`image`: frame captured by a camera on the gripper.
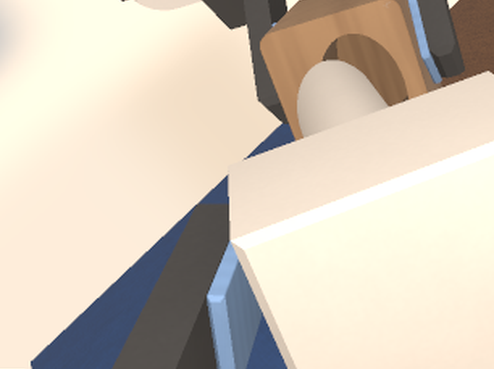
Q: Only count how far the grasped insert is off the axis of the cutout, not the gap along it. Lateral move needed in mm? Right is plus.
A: 2.5 mm
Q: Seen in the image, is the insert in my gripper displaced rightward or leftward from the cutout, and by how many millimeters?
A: Leftward, 2.5 mm
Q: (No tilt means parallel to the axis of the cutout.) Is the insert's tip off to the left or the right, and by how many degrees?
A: The left, 14°
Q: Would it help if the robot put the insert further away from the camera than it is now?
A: No
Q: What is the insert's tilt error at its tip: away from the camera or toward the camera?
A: The tip is off by 7° away from the camera.
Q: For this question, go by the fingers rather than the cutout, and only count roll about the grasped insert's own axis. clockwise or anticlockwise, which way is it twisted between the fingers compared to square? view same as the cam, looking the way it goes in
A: anticlockwise
